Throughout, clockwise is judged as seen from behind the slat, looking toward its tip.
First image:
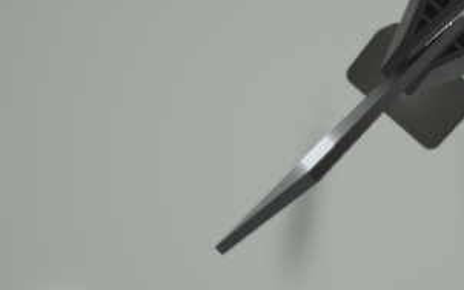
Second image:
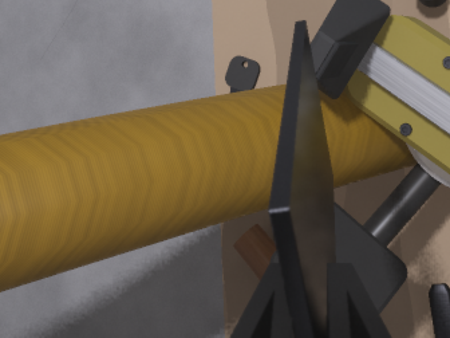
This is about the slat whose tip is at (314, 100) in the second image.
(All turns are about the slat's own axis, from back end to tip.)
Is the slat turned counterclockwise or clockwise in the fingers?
counterclockwise
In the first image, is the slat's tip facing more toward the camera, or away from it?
toward
